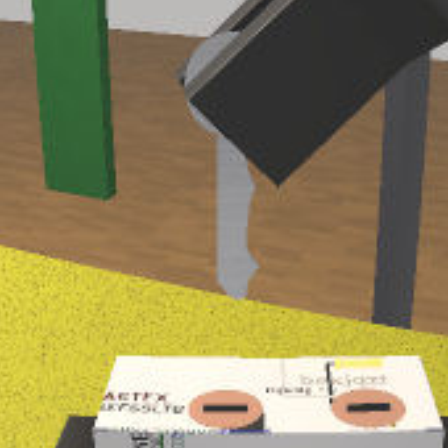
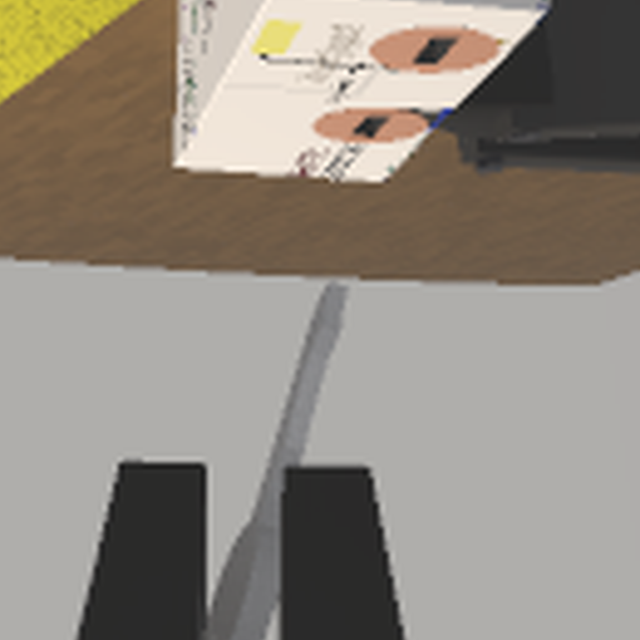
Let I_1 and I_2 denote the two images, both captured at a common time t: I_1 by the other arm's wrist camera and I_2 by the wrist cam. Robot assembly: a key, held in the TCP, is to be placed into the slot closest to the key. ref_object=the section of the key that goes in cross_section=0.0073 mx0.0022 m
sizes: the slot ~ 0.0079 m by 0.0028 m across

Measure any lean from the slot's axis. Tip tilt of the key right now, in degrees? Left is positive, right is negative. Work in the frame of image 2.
-15°

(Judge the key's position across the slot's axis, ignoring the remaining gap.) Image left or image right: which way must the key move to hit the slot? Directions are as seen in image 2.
Image right

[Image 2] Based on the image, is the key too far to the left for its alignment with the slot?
Yes

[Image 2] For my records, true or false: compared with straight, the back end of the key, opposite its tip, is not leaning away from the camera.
True

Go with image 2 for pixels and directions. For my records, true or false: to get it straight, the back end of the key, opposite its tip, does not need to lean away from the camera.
False

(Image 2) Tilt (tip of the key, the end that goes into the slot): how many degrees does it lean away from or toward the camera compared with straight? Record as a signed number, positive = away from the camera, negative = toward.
4°

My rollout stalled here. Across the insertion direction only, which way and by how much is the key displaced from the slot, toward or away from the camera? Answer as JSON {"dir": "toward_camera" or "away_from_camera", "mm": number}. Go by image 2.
{"dir": "toward_camera", "mm": 3.6}

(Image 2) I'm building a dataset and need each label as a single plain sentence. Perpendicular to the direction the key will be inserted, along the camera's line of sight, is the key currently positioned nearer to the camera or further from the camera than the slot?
It is positioned nearer to the camera.

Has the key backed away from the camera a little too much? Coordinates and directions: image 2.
No
